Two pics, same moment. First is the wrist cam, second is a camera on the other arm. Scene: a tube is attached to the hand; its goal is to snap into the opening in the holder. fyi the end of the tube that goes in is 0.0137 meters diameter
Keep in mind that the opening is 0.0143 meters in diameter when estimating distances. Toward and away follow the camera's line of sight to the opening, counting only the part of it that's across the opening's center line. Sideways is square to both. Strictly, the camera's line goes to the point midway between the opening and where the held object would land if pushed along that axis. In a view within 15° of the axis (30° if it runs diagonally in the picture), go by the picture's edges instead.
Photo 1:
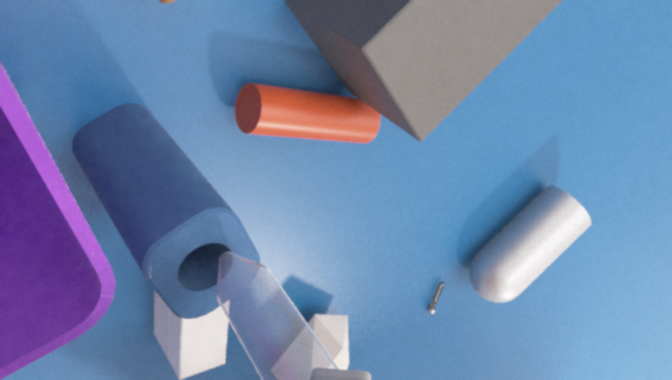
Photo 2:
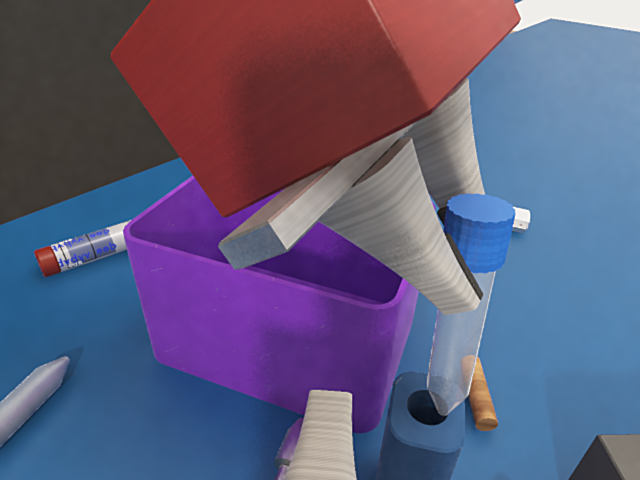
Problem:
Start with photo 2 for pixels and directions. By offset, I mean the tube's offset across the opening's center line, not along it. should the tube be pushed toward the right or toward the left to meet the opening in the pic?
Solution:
toward the left
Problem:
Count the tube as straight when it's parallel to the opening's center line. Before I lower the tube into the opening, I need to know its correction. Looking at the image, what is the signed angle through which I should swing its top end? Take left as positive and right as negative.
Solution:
-4°
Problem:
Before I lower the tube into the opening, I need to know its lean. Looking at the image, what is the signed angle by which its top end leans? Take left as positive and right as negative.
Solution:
4°
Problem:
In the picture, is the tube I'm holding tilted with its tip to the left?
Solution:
No
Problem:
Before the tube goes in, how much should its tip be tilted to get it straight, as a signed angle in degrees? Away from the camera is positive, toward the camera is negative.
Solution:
+4°
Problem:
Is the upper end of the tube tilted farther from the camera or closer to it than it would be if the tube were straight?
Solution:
farther
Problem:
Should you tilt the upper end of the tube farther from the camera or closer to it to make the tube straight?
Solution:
closer
